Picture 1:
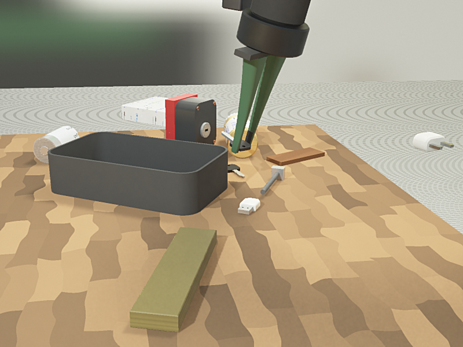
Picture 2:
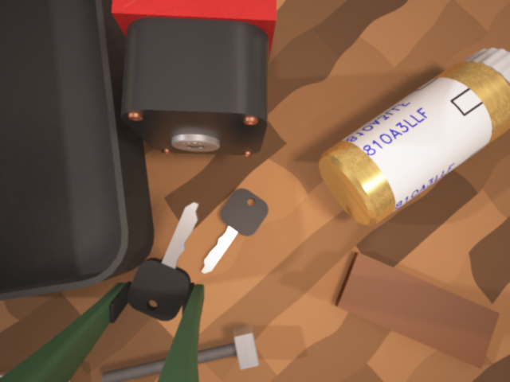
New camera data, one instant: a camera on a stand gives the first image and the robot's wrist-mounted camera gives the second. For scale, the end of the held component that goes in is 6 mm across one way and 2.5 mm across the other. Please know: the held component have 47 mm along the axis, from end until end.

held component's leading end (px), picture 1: [222, 132]
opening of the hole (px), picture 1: [206, 130]
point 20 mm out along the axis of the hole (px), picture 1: [220, 132]
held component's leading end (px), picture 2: [196, 202]
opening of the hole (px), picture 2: [195, 146]
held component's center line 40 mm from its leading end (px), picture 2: [155, 298]
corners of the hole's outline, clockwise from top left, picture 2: [186, 145], [203, 146], [204, 147], [187, 147]
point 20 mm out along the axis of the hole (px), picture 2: [193, 199]
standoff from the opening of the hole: 21.5 mm
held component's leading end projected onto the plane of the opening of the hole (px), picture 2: [198, 146]
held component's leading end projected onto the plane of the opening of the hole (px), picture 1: [206, 129]

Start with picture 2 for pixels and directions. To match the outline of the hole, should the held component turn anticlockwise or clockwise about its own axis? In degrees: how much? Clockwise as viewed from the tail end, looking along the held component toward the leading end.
Can't tell exactly from this view: probably between 14° clockwise and 15° anticlockwise. A closer look or another angle would help.

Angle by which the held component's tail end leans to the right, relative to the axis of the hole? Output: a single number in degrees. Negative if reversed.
-20

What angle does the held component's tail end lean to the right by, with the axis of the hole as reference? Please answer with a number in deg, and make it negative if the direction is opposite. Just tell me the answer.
-20

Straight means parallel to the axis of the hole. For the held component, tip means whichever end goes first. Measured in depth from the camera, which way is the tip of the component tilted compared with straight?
Toward the camera

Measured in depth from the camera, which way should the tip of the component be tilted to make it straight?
Away from the camera

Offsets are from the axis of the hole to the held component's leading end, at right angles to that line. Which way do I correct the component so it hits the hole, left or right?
left

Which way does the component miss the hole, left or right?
right
